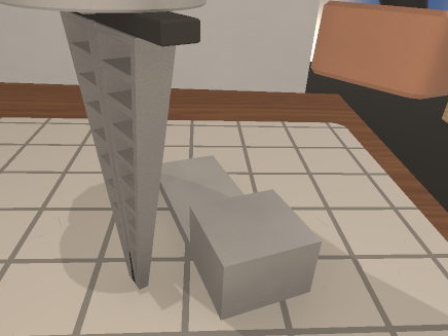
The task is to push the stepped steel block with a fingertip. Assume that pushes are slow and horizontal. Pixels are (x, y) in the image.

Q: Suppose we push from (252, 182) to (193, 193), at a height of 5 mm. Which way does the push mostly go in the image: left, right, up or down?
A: left

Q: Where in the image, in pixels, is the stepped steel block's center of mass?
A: (230, 227)

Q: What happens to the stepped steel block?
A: It slides, and turns counterclockwise by about 25° (seen from above).
